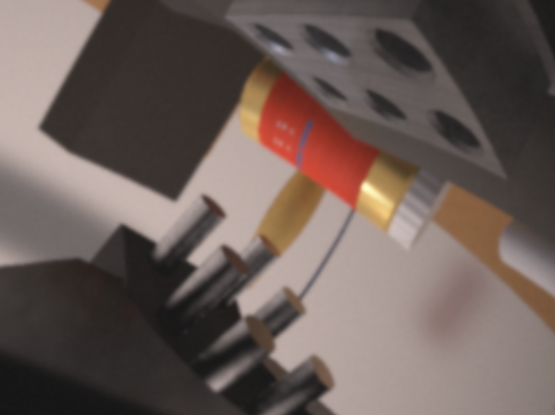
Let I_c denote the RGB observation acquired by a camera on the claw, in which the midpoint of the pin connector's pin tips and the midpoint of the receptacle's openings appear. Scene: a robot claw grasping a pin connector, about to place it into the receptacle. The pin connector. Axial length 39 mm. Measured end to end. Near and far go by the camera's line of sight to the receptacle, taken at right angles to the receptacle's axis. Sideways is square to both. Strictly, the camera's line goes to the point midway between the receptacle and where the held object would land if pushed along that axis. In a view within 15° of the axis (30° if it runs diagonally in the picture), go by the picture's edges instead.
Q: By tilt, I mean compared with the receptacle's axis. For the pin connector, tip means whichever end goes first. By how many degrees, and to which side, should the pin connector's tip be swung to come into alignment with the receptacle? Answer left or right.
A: 9.5 degrees, left
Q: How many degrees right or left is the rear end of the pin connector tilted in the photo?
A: 9.5° left.
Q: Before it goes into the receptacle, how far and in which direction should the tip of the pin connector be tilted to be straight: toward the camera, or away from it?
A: 11.3° away from the camera
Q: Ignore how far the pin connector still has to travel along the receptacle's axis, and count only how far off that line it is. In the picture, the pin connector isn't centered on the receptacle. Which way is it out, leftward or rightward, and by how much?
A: Rightward, 4.1 mm
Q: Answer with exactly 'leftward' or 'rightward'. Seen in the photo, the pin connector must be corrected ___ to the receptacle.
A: leftward
